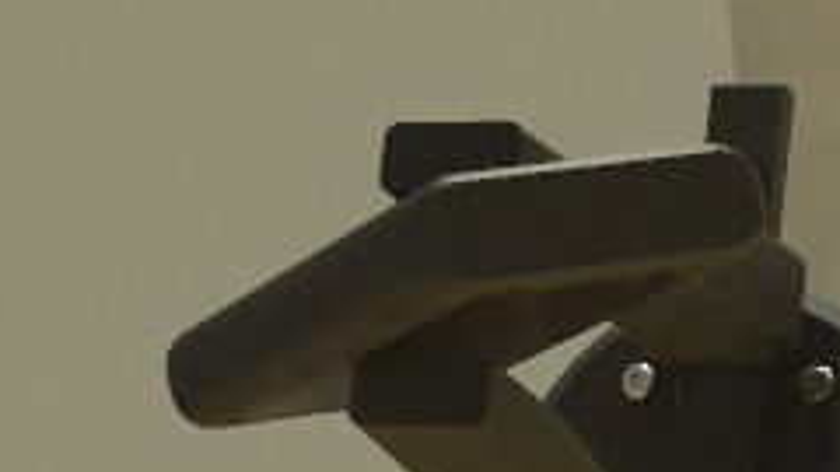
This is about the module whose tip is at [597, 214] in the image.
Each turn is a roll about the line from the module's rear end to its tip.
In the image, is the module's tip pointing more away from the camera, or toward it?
Toward

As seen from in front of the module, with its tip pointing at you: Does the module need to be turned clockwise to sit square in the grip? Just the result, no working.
Yes

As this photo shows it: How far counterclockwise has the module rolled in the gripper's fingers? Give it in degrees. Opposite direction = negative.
20

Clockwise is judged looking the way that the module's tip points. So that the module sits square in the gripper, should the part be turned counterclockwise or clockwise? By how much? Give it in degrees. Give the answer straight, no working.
Counterclockwise, 20 deg

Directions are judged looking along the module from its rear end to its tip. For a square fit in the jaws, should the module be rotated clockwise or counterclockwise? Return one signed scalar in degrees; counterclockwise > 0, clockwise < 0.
20
